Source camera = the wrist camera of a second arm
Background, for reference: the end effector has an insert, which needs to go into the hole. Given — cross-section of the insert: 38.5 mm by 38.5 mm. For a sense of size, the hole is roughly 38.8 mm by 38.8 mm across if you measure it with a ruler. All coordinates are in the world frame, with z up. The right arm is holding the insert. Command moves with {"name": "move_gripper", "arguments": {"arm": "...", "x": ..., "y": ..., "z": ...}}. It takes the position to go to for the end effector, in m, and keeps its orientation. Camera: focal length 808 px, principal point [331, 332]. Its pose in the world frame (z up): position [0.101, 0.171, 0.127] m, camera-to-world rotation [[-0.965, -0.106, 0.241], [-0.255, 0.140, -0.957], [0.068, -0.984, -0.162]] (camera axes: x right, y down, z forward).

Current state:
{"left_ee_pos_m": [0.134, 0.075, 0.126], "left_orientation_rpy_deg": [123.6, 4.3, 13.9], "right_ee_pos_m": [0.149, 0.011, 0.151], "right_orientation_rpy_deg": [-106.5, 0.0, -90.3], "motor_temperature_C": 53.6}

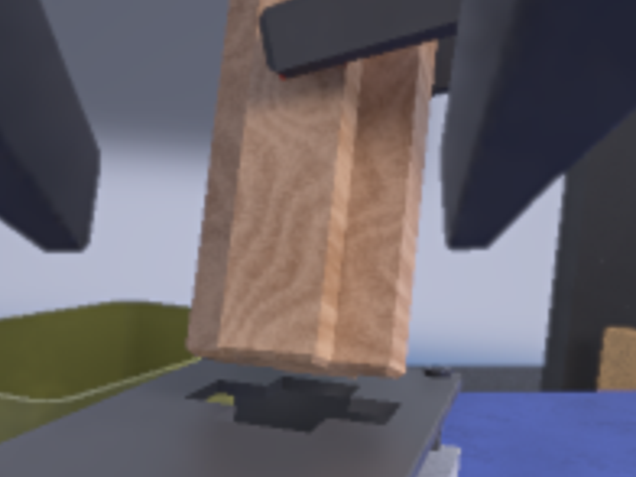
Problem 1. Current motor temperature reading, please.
53.6 C
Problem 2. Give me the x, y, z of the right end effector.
[0.149, 0.011, 0.151]
